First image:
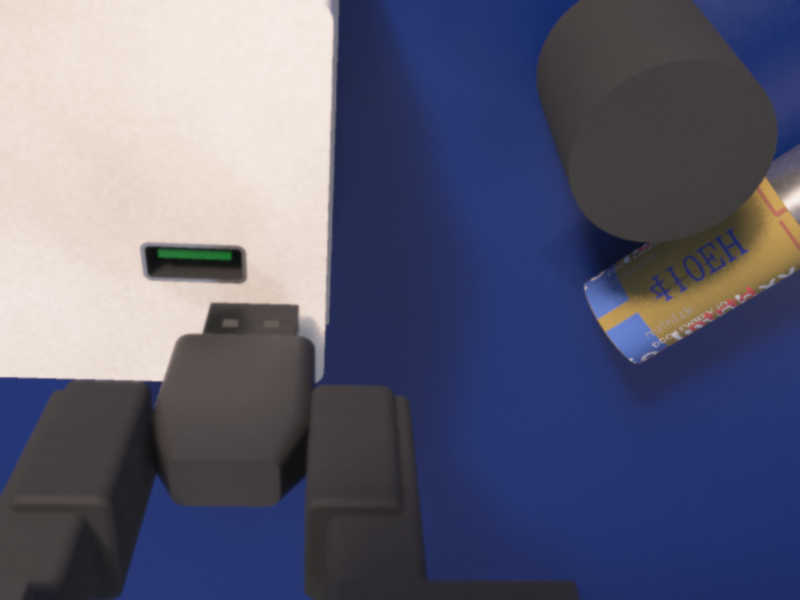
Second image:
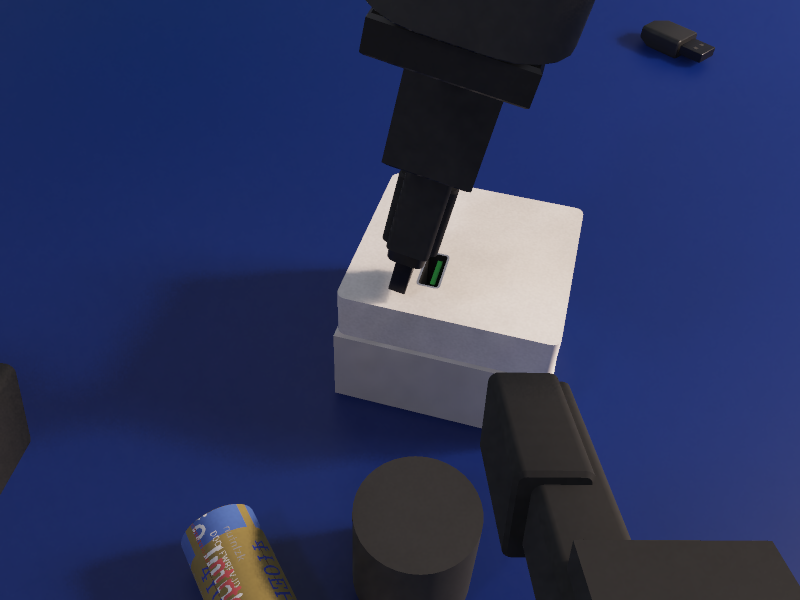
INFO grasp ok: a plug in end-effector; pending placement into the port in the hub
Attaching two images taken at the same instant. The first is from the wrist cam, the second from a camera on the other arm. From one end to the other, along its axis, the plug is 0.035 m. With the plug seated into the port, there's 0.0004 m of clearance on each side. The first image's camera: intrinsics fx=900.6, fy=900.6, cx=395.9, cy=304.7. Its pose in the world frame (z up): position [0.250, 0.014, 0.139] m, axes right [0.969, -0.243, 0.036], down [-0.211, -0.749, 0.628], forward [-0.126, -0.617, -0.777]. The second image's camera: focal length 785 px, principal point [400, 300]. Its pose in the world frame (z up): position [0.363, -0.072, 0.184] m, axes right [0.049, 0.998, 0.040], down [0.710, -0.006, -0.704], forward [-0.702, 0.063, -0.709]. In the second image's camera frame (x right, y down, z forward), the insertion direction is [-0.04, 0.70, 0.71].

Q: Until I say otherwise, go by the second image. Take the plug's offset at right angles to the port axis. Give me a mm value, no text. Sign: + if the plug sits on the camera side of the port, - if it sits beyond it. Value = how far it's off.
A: 7
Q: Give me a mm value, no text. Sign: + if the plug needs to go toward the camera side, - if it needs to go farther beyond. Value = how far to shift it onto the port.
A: -7
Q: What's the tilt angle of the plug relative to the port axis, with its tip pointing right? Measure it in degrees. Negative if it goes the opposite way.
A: -9.6
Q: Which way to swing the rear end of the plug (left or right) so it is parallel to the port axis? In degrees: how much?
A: 9.6 degrees left
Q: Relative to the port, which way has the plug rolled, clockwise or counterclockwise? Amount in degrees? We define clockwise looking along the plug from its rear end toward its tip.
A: 0.6 degrees counterclockwise
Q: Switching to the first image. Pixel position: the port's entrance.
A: [194, 263]
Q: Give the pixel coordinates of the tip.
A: [255, 316]
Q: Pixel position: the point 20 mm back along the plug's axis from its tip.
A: [239, 401]
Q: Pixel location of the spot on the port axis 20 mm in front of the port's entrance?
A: [170, 364]
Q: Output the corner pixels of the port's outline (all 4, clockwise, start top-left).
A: [143, 245], [241, 248], [243, 280], [147, 277]
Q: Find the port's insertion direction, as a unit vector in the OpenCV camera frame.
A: [-0.04, -0.63, 0.78]
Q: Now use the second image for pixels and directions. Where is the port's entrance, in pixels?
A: [433, 269]
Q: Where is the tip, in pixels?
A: [401, 276]
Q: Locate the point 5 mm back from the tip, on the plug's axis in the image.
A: [405, 263]
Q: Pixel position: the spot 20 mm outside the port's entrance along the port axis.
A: [438, 211]
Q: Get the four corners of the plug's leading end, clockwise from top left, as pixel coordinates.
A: [399, 259], [415, 264], [404, 295], [387, 289]
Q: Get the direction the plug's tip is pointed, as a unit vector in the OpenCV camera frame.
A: [-0.20, 0.66, 0.72]
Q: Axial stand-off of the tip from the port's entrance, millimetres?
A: 3 mm
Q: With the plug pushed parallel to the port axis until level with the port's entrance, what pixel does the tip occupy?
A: [401, 284]
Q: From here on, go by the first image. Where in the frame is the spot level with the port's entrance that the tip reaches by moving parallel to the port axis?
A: [257, 304]
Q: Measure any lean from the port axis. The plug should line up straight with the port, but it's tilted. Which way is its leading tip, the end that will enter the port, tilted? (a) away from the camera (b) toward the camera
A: a
